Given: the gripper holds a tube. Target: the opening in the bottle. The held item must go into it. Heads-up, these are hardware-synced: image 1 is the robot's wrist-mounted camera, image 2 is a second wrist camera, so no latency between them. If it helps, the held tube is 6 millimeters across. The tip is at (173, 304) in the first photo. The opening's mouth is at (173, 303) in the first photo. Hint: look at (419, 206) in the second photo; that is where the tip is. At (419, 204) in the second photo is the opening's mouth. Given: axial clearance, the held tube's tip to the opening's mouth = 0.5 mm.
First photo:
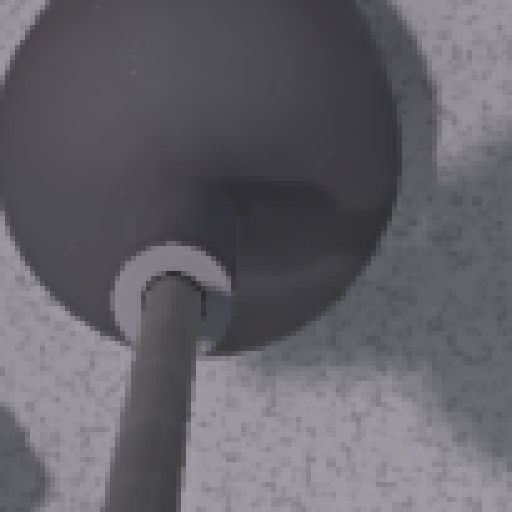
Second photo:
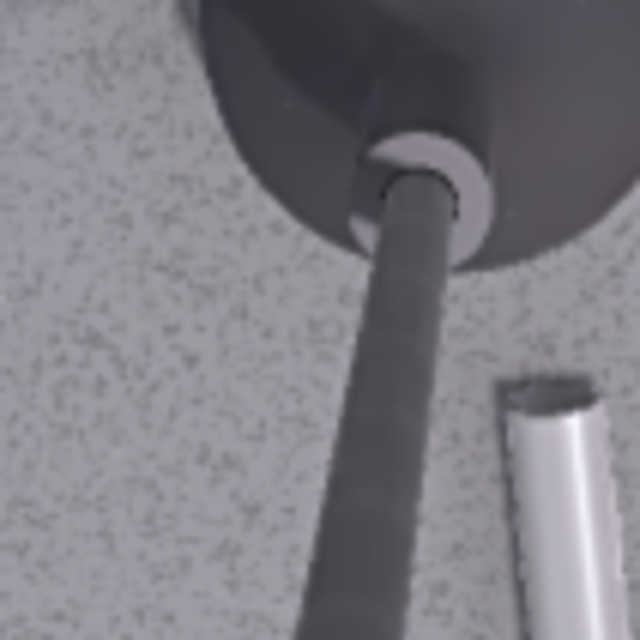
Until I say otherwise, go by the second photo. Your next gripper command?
It's lined up and straight, so push it straight in.
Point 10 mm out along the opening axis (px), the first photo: (169, 331)
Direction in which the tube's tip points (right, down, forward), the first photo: [-0.01, -0.39, 0.92]
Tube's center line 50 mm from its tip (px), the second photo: (386, 412)
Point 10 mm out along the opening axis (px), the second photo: (414, 238)
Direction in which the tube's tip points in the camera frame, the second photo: [-0.01, -0.39, 0.92]
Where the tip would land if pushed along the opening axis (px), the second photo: (419, 204)
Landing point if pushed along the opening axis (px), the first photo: (173, 303)
